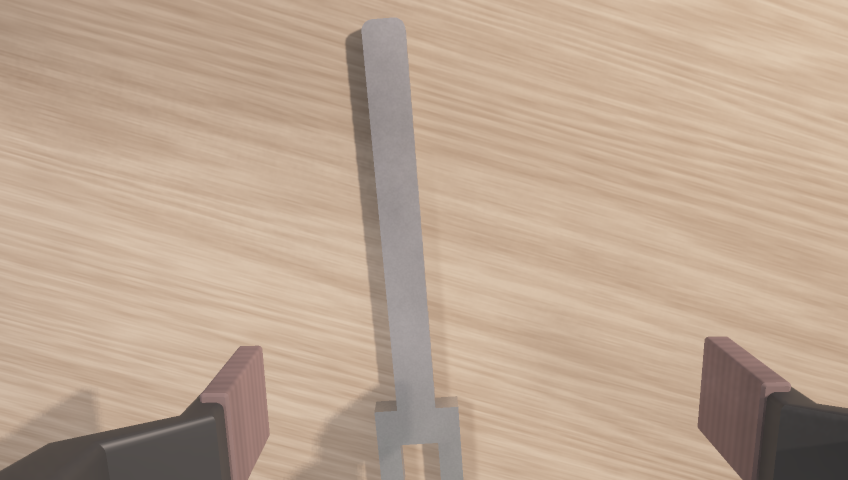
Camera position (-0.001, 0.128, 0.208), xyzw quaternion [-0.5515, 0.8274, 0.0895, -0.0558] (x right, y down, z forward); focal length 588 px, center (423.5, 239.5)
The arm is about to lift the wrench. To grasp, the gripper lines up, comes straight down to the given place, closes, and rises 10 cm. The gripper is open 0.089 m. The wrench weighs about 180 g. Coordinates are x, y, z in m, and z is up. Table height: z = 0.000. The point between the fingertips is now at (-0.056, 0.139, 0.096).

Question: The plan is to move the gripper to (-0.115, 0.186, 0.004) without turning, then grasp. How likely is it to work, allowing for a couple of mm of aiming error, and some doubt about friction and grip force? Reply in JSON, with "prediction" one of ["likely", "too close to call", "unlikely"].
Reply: {"prediction": "likely"}

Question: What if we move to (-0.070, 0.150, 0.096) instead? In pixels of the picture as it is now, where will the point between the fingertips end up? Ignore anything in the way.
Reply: (457, 461)

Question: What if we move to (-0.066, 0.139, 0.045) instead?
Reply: (477, 336)

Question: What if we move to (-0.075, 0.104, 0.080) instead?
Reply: (643, 370)
